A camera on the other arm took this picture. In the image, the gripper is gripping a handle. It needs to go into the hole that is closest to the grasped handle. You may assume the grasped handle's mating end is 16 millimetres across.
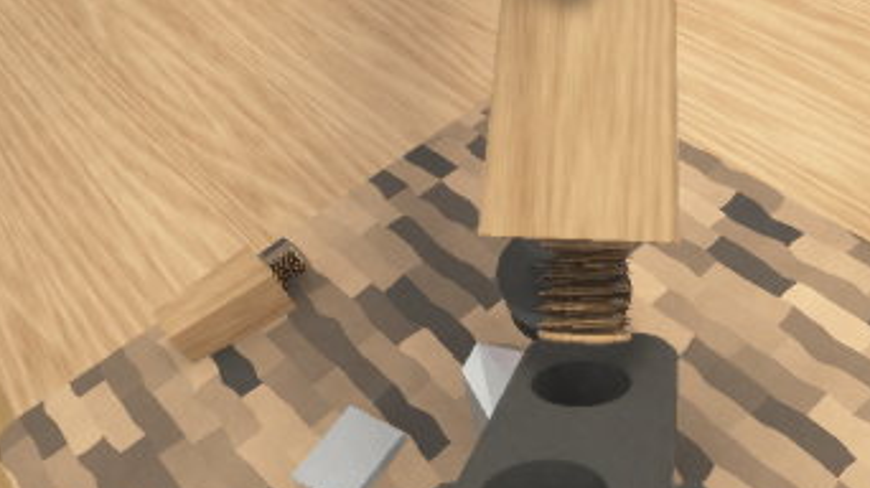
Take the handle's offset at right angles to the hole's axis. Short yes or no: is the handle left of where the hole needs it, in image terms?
No

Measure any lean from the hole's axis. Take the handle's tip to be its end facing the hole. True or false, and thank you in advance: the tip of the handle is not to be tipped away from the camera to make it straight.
False

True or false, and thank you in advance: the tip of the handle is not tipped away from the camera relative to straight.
True

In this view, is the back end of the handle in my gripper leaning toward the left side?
No

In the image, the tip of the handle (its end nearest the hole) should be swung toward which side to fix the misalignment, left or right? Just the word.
right

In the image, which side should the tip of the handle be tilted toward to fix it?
Right

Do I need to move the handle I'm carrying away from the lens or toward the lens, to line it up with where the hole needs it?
I need to move it toward the lens.

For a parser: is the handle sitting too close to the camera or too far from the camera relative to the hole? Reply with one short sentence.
It is too far from the camera.

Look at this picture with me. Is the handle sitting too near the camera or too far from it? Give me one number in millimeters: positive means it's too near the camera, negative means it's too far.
-1.8 mm
